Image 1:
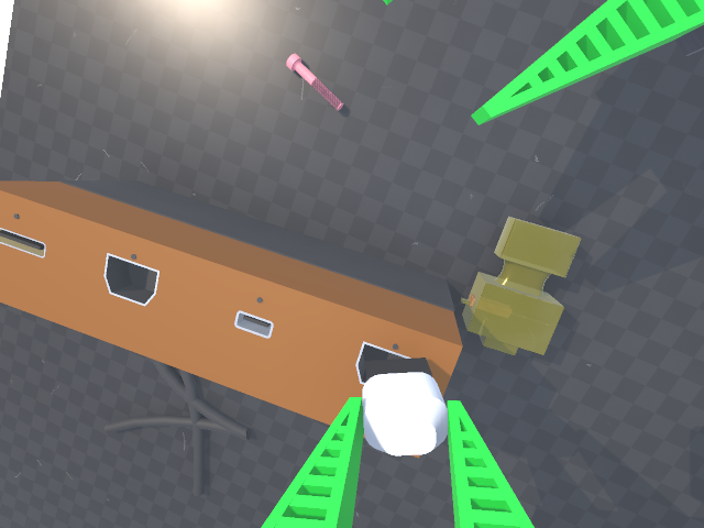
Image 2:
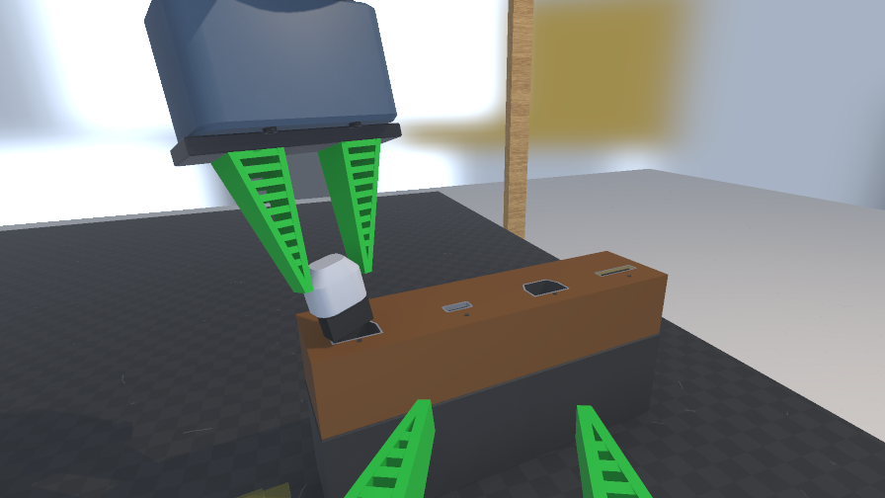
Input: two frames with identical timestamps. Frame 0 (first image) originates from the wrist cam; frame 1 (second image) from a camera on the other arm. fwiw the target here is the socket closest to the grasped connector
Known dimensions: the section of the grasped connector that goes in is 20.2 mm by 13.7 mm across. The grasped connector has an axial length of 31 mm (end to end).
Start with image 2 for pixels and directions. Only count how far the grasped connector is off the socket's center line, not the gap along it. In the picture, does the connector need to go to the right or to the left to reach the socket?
It needs to go to the right.
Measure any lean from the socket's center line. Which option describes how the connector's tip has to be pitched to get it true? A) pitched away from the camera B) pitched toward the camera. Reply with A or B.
B
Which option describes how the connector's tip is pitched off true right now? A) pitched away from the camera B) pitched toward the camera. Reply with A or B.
A
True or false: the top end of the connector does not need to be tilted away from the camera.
False
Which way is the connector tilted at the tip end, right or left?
Right
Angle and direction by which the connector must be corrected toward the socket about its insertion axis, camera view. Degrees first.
20° clockwise
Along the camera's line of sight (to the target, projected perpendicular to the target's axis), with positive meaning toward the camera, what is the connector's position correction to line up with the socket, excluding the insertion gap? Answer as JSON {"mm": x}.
{"mm": -1.4}
